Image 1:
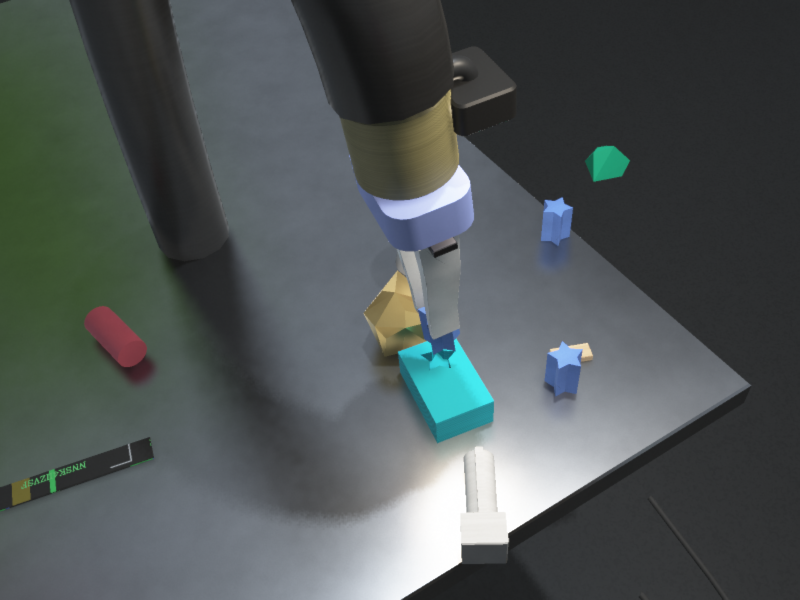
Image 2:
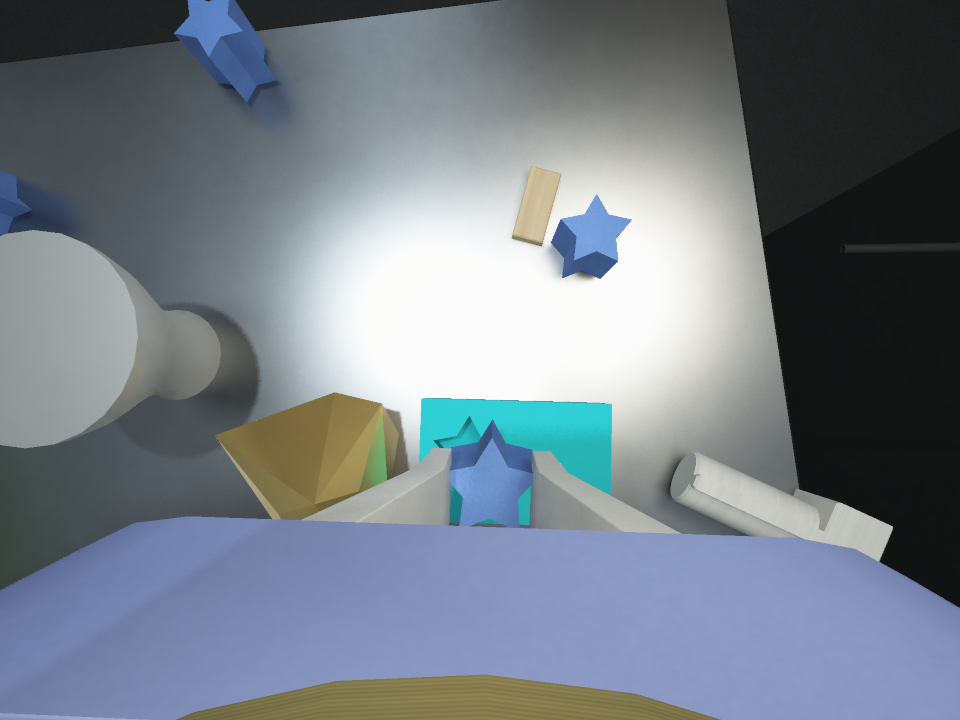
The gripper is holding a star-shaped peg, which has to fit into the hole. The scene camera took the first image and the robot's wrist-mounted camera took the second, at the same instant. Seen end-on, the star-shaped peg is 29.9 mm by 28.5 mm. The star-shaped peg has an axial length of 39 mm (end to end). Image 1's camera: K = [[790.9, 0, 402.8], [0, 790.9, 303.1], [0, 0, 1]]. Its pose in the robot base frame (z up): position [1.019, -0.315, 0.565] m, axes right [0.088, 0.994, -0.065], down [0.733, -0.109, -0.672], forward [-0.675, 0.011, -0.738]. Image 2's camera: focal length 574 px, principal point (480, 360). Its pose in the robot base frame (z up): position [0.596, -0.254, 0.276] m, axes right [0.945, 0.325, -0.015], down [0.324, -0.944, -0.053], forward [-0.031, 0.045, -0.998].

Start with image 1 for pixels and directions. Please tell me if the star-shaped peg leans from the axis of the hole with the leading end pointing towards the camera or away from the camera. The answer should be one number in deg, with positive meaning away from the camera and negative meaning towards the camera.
2

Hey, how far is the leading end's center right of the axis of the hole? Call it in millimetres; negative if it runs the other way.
4.3

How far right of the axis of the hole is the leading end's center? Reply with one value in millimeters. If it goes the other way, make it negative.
4.3

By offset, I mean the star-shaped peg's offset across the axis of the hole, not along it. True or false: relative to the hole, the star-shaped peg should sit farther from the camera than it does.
True

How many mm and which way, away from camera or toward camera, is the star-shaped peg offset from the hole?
8.7 mm toward the camera.
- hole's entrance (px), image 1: (438, 357)
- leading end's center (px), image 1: (442, 340)
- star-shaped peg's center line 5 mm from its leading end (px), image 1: (442, 337)
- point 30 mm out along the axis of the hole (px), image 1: (437, 335)
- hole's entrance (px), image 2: (468, 453)
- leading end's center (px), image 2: (491, 461)
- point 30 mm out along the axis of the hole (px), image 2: (465, 461)
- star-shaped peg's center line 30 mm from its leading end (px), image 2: (490, 482)
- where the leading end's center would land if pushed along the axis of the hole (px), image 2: (491, 452)
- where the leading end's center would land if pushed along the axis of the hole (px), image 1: (443, 365)
